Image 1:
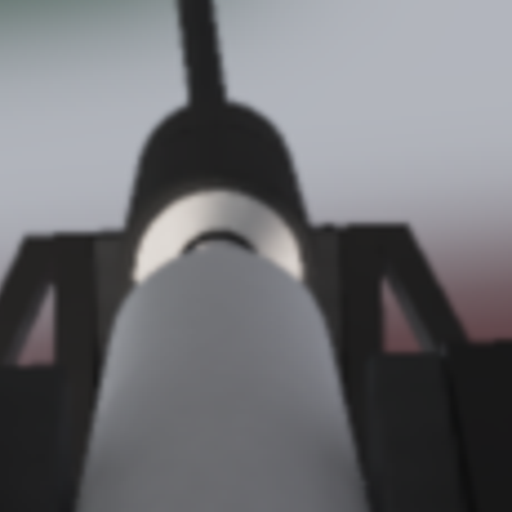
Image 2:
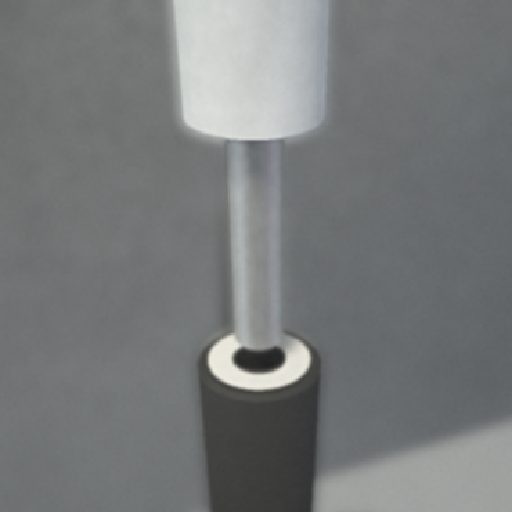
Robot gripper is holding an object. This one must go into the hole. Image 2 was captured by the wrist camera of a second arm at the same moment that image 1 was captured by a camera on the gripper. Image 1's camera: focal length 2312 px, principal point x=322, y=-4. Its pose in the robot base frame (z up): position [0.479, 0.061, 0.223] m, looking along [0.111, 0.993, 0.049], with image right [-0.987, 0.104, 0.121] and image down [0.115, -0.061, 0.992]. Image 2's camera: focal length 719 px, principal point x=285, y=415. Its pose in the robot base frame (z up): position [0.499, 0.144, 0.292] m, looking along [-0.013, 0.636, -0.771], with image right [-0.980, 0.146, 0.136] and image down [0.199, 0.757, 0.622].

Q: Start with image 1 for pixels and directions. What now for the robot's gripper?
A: It's lined up and straight, so push it straight in.
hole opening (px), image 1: x=218, y=272
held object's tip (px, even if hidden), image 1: x=218, y=277
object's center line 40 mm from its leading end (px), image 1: x=222, y=499
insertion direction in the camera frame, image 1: [-0.05, -0.06, 1.00]
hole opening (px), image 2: x=259, y=358
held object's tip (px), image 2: x=259, y=341
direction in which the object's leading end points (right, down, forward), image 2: [-0.01, 0.76, 0.64]
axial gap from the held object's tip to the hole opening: 1.6 mm
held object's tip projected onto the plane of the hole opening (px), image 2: x=259, y=357
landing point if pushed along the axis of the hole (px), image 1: x=218, y=271

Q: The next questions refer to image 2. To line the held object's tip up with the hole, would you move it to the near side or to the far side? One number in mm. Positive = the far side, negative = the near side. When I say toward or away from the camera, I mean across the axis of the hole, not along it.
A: -0.1
